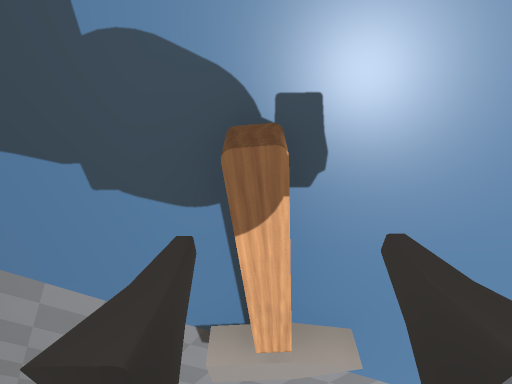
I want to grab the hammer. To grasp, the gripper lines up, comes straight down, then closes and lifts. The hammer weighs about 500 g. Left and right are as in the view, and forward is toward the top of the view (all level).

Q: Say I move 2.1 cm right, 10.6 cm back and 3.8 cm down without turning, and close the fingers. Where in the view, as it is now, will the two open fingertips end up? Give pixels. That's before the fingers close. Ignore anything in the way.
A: (257, 312) and (349, 311)

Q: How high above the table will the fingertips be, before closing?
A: 0.4 cm

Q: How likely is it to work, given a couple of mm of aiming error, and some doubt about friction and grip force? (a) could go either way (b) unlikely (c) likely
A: b
